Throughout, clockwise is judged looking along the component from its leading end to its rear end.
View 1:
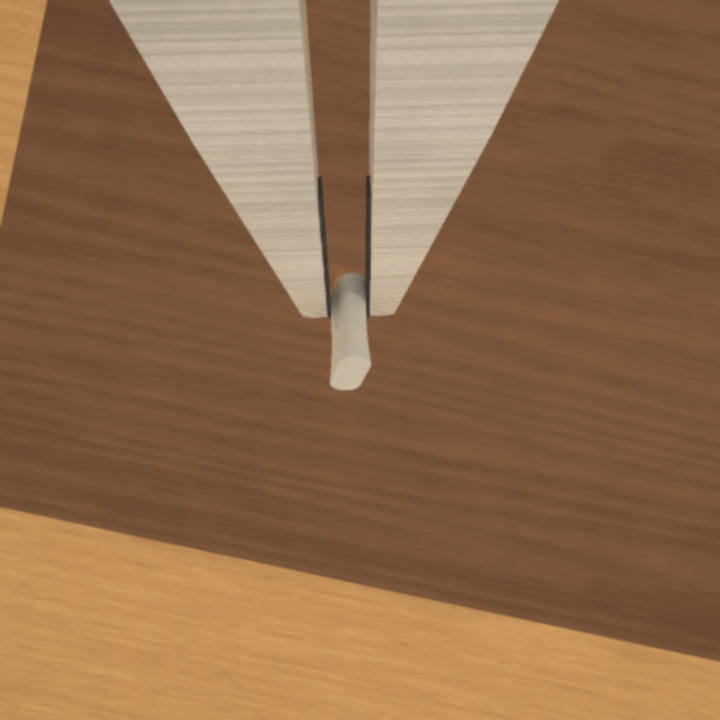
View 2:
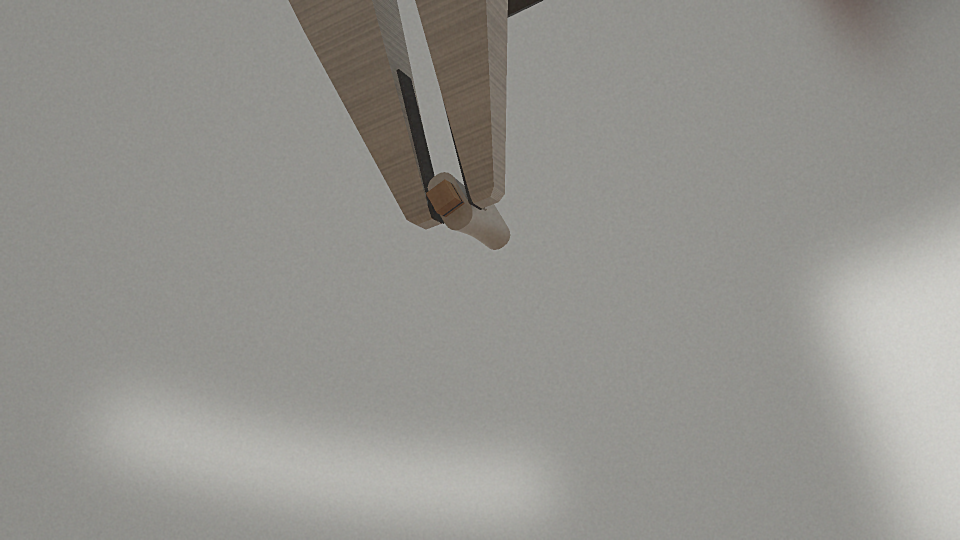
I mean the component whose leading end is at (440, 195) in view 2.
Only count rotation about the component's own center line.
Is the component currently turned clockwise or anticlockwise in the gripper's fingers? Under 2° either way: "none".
anticlockwise
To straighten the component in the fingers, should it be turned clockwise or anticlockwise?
clockwise
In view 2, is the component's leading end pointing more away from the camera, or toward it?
toward
